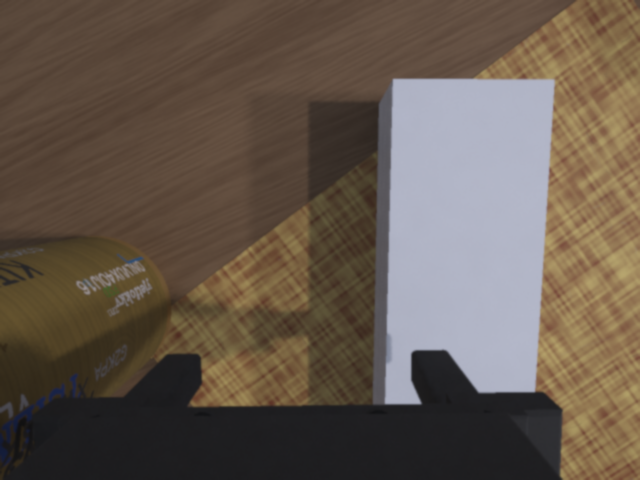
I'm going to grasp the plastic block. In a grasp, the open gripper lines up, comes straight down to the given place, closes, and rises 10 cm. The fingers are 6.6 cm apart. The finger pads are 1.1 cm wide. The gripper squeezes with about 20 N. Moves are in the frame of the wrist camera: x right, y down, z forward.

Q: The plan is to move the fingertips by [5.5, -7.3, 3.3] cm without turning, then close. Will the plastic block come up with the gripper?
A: Yes

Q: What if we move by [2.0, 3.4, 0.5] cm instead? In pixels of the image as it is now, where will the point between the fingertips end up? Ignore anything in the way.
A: [366, 467]

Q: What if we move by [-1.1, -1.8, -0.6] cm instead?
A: [267, 316]

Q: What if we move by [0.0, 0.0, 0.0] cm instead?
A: [305, 369]

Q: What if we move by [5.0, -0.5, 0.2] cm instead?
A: [461, 352]
